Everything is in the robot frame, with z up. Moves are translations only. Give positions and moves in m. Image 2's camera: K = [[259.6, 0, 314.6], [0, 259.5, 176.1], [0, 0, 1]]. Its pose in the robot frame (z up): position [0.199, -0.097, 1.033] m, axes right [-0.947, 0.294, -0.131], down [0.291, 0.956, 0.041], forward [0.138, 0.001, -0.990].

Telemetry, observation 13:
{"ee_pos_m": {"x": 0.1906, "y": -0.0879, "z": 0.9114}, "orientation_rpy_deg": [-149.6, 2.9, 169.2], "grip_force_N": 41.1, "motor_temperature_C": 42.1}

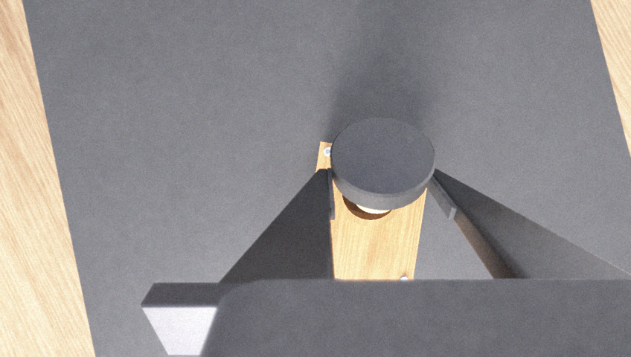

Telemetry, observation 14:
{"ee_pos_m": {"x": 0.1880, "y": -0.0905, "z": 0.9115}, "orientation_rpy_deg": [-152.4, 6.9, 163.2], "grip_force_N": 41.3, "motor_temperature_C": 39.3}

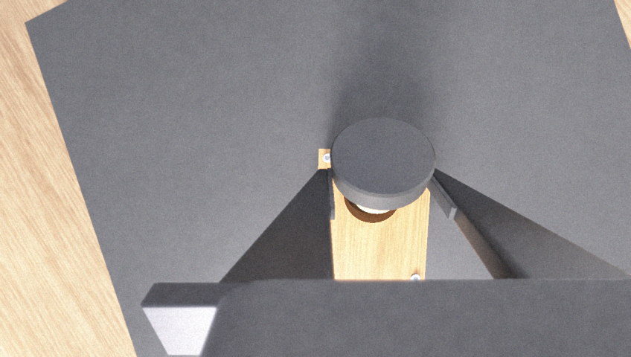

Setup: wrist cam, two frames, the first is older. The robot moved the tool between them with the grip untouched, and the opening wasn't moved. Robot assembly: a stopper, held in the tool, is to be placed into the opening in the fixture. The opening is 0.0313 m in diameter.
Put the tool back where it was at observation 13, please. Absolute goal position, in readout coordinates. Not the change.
{"x": 0.1906, "y": -0.0879, "z": 0.9114}

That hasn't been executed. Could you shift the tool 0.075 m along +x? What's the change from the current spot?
{"x": 0.0750, "y": 0.0000, "z": 0.0000}
